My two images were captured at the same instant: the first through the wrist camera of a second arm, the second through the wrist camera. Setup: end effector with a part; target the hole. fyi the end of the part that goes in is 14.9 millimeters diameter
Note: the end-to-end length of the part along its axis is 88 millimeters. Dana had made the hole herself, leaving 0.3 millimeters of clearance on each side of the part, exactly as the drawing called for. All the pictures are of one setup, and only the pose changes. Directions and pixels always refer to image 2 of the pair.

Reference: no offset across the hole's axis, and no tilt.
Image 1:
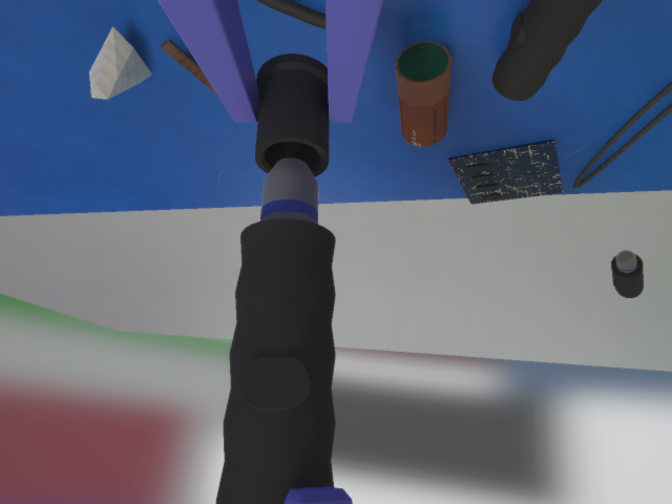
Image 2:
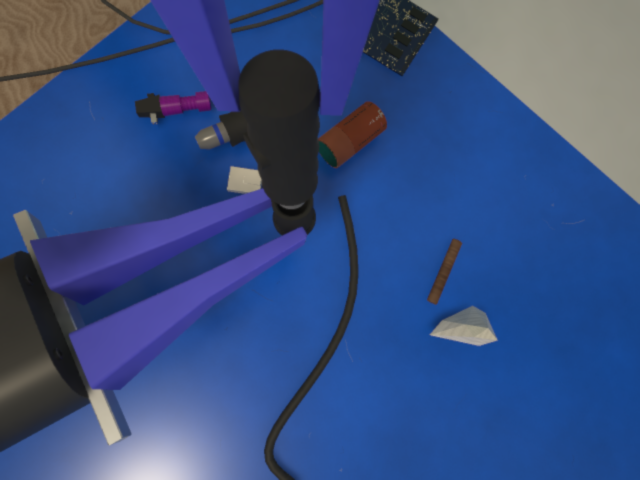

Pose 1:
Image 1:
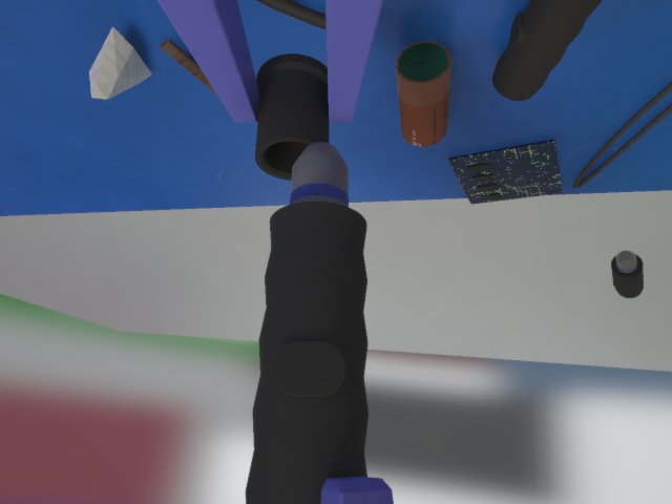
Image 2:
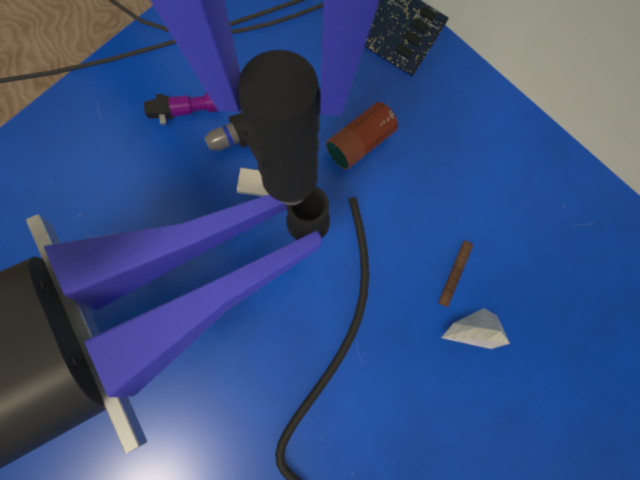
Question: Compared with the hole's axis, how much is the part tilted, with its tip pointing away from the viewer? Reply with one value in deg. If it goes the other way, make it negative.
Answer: 1
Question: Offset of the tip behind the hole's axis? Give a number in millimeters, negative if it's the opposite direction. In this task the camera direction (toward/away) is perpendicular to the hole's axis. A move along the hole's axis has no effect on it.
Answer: 5.7
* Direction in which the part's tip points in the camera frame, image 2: [-0.02, 0.25, 0.97]

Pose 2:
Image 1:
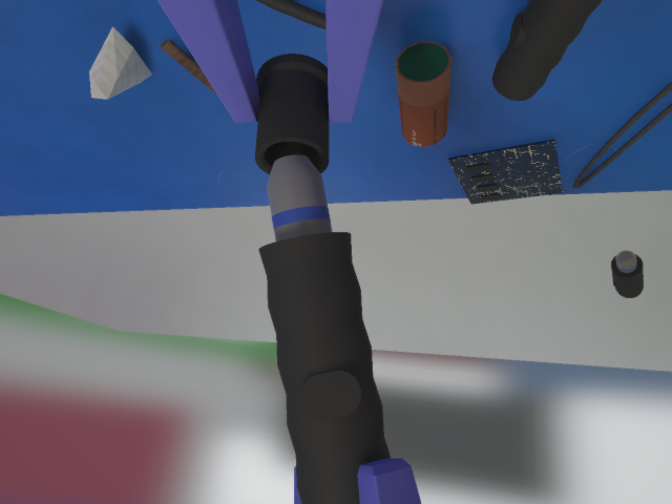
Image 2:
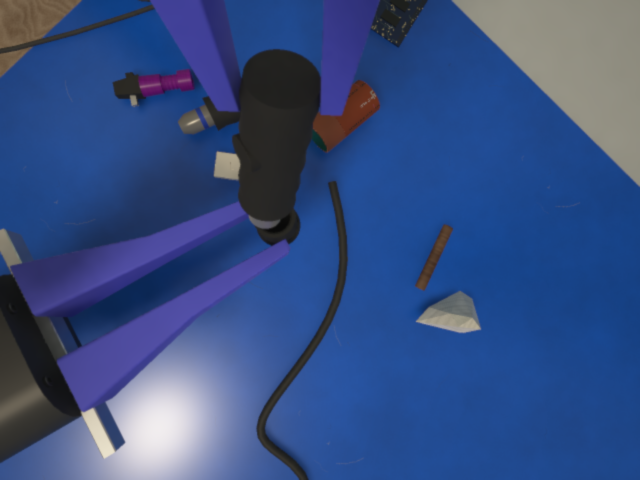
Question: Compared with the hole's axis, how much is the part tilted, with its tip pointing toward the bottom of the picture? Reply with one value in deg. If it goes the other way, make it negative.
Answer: 17
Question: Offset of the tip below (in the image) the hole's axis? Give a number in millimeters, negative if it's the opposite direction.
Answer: 2.1
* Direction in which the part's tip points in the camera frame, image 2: [-0.18, 0.41, 0.89]

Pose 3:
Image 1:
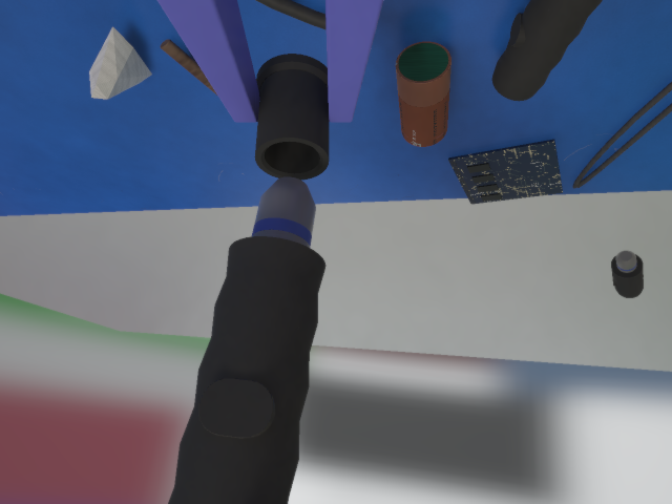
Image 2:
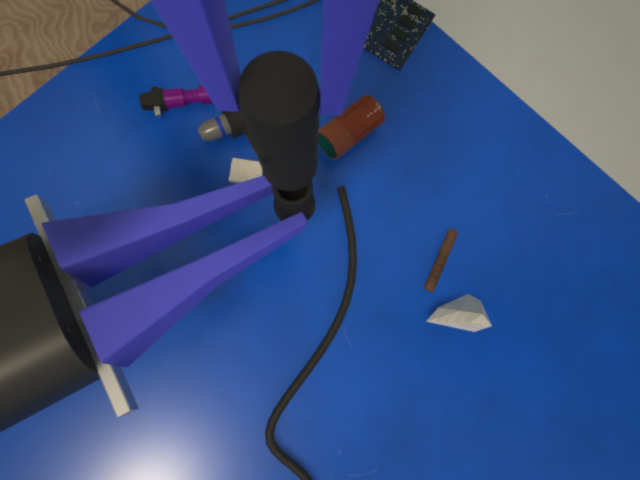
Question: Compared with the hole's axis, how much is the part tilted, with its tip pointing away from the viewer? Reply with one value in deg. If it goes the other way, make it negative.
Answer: 7
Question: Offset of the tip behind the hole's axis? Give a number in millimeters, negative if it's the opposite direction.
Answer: 0.2
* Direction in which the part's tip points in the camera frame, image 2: [-0.02, 0.15, 0.99]

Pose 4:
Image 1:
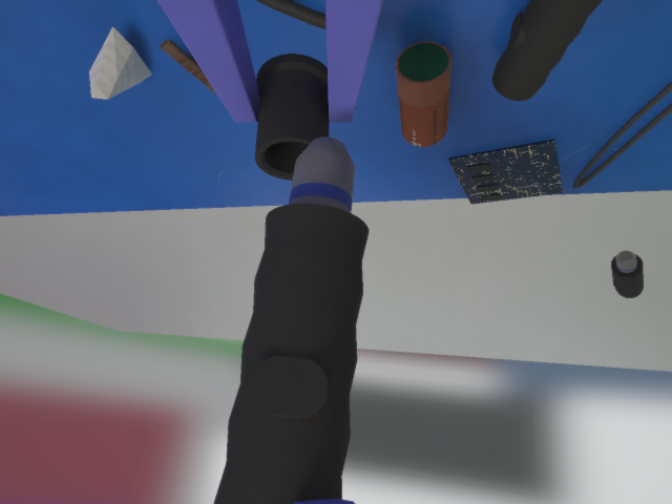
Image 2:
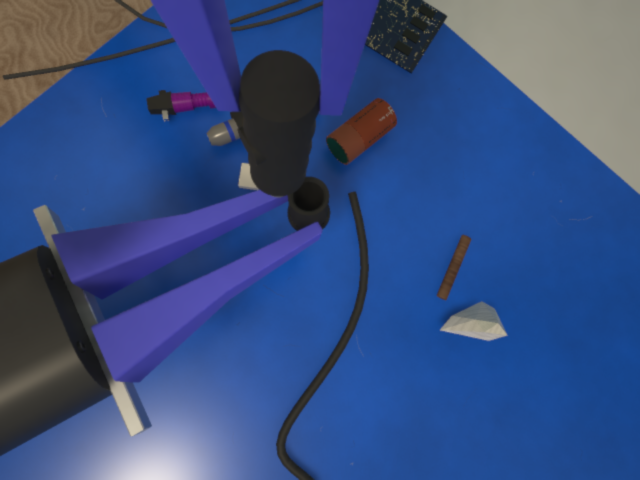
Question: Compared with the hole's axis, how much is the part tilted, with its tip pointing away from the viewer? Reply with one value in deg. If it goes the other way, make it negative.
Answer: 5
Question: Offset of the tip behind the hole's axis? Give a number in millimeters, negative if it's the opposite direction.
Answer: 4.9
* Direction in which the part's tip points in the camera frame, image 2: [-0.10, 0.20, 0.97]
